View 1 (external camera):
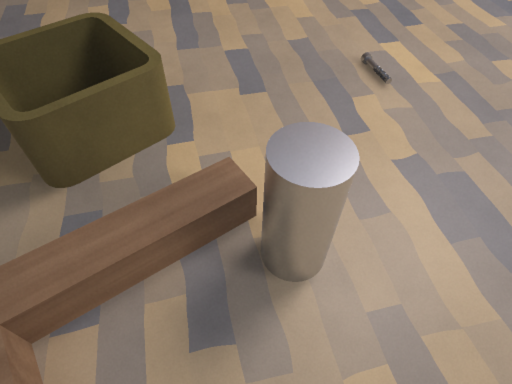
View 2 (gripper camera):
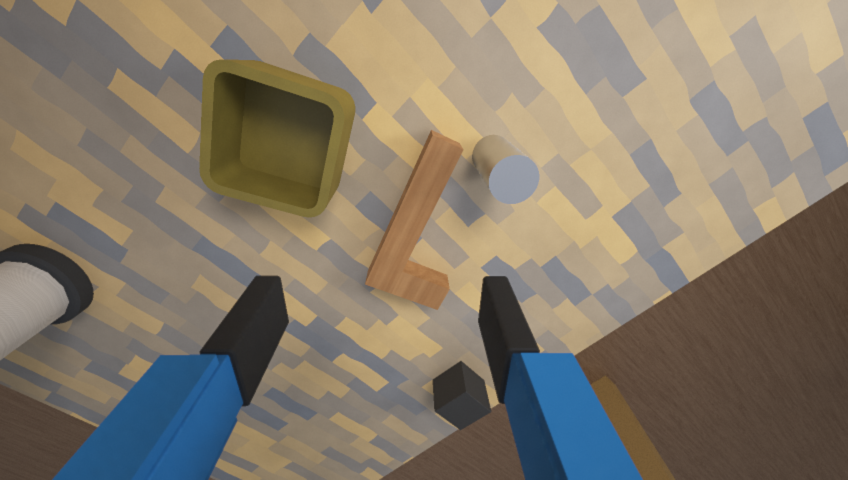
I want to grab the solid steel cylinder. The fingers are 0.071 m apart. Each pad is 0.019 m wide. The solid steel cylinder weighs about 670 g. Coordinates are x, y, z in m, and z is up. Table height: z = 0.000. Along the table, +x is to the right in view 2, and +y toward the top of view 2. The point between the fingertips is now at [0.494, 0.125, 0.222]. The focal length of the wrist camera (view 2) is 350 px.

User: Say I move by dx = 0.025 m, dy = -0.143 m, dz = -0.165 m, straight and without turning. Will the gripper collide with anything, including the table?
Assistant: No.
